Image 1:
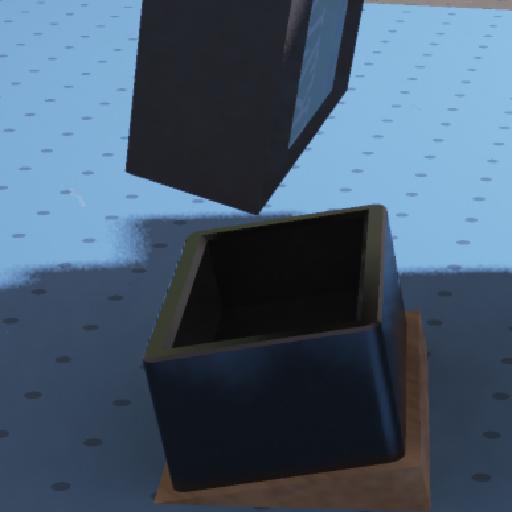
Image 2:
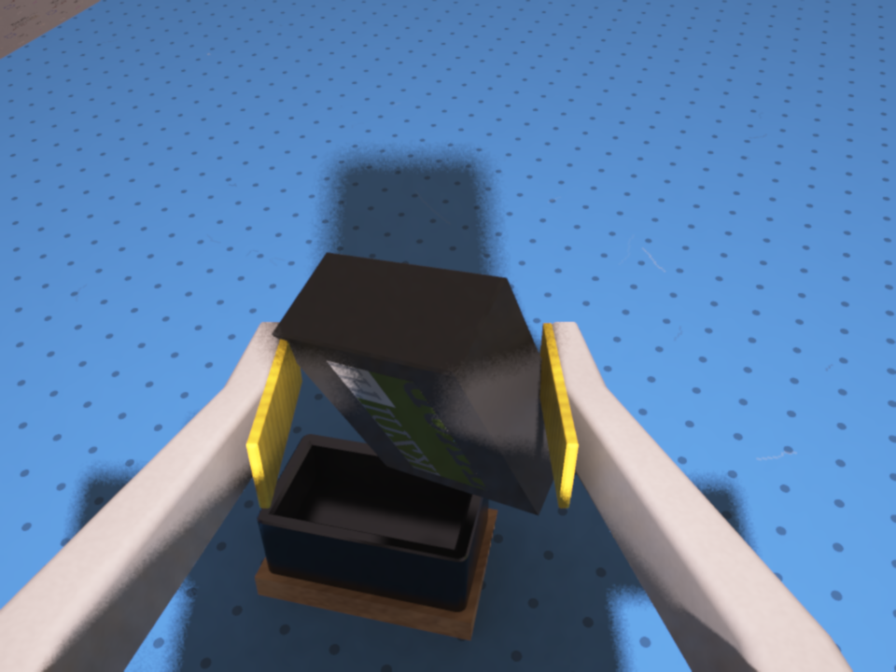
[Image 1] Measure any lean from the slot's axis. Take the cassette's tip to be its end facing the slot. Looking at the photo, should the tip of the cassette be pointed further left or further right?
It should be pointed further right.
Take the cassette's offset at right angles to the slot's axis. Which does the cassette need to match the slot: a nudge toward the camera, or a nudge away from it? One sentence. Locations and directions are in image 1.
It needs a nudge toward the camera.
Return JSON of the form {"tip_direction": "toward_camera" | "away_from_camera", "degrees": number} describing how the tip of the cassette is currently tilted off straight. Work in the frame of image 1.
{"tip_direction": "away_from_camera", "degrees": 19}
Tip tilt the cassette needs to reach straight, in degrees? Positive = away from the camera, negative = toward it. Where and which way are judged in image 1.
-19°
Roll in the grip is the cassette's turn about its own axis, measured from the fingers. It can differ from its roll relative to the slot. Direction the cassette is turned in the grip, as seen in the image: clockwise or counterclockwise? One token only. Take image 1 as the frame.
clockwise
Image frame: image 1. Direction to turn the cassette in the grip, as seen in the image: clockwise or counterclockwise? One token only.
counterclockwise
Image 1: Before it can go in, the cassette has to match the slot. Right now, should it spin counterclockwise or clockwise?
counterclockwise
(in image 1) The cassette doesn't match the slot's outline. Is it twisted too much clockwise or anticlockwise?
clockwise
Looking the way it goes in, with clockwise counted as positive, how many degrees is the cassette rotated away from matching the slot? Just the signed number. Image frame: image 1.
+17
